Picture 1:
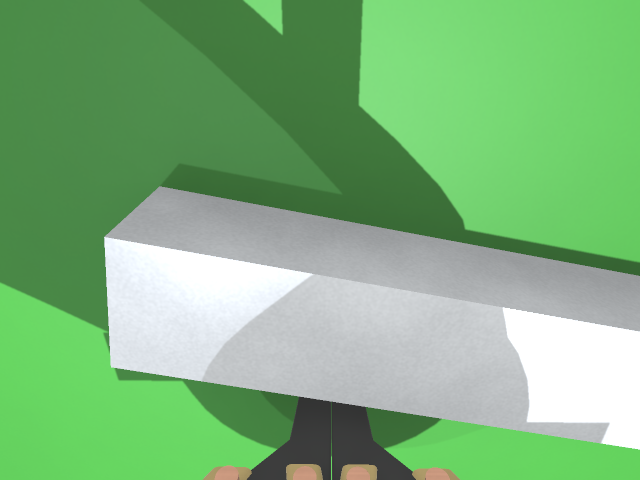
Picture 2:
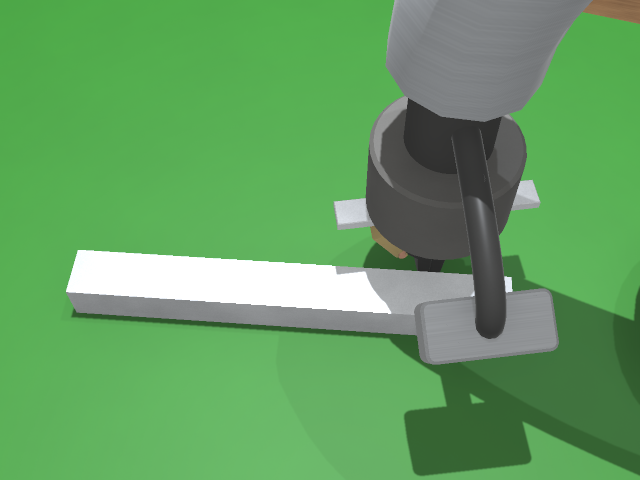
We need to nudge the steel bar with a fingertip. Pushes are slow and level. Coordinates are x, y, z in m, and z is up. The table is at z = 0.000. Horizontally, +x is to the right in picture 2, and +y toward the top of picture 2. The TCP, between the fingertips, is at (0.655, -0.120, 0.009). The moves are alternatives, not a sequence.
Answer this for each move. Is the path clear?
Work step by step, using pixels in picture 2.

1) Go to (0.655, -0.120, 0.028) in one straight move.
Path of the gripper's tip: (426, 259) to (429, 243)
Height above the table: 0.009 m to 0.028 m
Nothing is in the way.
Answer: Yes

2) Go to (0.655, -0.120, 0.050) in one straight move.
Path of the gripper's tip: (426, 259) to (432, 223)
Height above the table: 0.009 m to 0.050 m
Nothing is in the way.
Answer: Yes

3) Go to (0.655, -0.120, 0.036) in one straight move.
Path of the gripper's tip: (426, 259) to (430, 236)
Height above the table: 0.009 m to 0.036 m
Nothing is in the way.
Answer: Yes
